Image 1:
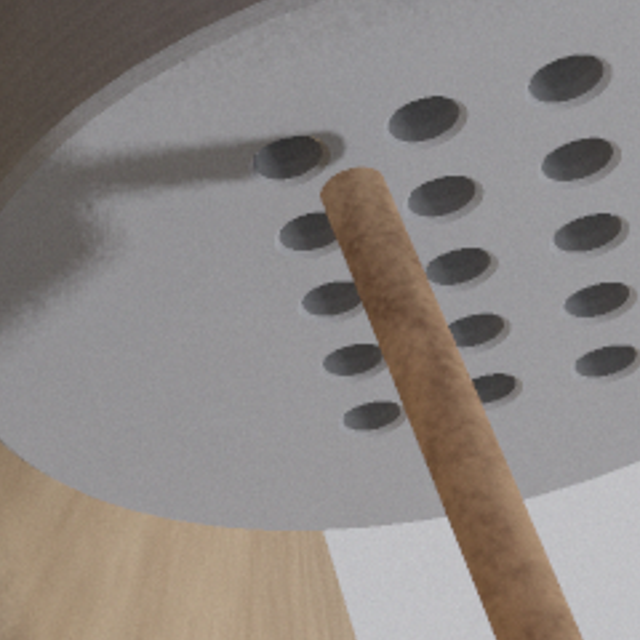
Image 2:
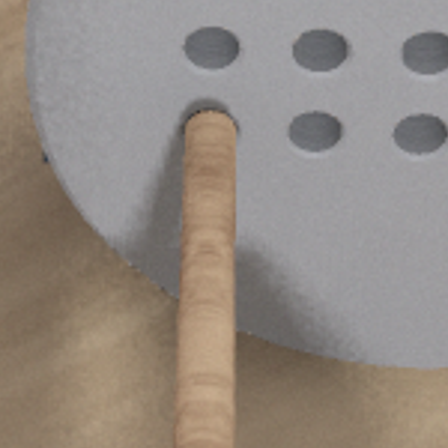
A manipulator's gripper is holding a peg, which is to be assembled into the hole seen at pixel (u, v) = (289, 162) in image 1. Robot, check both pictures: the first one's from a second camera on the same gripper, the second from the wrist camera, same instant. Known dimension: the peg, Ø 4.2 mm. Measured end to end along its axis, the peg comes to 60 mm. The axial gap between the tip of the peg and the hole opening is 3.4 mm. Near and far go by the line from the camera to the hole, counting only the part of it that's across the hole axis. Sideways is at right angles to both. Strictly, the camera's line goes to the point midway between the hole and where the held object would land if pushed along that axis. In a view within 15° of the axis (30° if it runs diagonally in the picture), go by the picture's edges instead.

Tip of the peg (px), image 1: (351, 185)
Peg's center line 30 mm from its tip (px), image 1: (511, 573)
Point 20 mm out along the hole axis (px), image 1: (361, 401)
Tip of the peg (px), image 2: (210, 129)
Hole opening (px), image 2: (210, 132)
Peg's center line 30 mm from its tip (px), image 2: (204, 386)
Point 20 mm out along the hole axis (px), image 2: (206, 301)
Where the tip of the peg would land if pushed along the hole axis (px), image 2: (211, 103)
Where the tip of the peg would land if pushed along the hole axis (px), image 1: (339, 148)
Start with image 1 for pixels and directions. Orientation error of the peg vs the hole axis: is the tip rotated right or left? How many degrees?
Left, 3°
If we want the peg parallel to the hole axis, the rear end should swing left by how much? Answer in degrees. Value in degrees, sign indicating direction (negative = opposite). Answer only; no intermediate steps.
3
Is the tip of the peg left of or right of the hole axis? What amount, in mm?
Right, 3.4 mm
